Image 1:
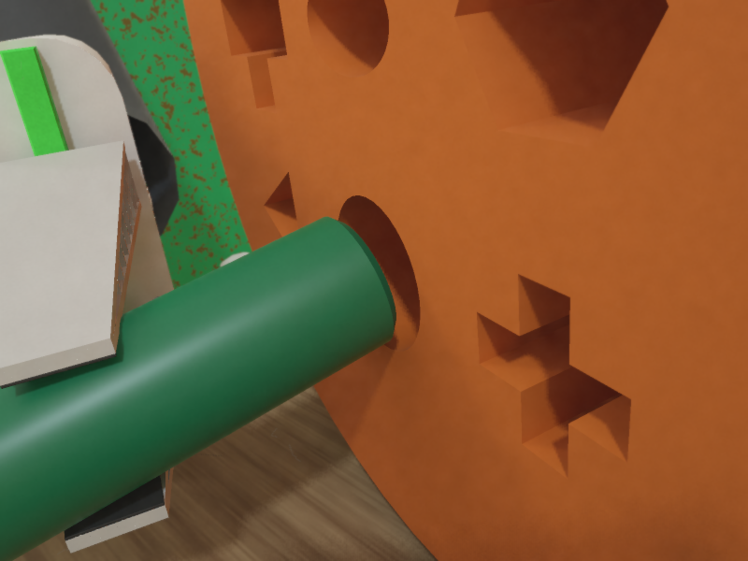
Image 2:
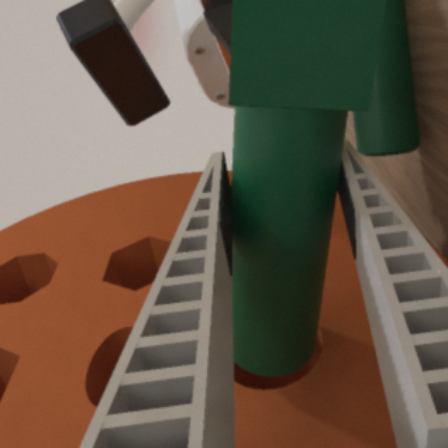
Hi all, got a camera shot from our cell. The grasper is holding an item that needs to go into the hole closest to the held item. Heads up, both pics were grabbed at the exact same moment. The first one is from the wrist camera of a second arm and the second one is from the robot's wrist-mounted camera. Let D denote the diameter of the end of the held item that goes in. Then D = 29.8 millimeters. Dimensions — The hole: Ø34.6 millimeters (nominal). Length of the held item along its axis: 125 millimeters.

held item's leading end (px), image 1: (362, 276)
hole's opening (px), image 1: (375, 274)
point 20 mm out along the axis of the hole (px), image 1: (289, 303)
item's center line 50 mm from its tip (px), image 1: (138, 395)
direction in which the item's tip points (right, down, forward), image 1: [0.83, -0.45, 0.32]
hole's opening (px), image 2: (270, 343)
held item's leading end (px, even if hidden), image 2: (270, 341)
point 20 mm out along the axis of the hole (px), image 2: (263, 298)
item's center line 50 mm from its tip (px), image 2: (281, 215)
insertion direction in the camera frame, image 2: [0.09, 0.90, 0.43]
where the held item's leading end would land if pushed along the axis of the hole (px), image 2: (271, 347)
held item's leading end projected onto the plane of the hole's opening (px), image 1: (371, 272)
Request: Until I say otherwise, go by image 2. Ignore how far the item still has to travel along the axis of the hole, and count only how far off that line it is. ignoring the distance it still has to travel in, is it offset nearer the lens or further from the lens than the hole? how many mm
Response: nearer the lens, 1.4 mm
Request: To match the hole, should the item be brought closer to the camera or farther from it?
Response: Farther
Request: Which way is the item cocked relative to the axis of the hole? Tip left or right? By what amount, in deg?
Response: left, 10°
